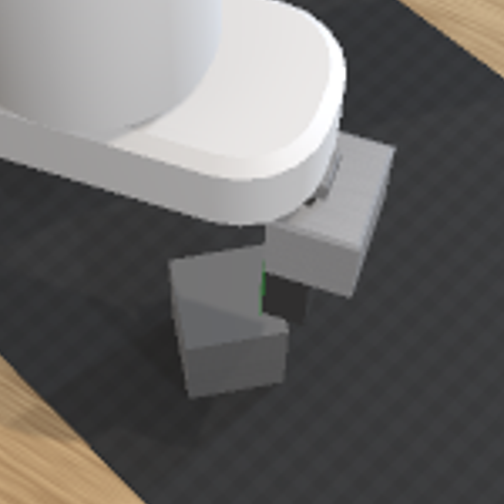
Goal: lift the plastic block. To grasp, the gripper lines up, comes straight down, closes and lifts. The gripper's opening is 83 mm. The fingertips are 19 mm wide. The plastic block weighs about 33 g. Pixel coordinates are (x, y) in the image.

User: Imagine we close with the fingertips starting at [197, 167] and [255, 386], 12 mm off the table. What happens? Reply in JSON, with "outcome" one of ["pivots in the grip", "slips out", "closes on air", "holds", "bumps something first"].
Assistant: {"outcome": "holds"}
